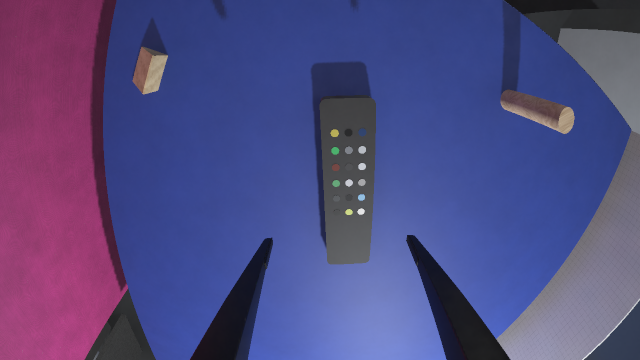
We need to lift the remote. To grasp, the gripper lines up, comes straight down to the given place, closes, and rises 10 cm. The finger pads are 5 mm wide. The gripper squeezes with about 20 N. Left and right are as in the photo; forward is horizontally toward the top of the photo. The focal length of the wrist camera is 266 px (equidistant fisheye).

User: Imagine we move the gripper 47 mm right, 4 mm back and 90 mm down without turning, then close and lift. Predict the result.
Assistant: A finger hits the remote on the way in.

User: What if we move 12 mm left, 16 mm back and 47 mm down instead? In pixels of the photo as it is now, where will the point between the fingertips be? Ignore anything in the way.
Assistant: (322, 221)

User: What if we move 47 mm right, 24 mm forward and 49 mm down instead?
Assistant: (396, 179)

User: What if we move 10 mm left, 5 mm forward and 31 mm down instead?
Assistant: (325, 211)

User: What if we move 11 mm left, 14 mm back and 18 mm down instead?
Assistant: (324, 240)
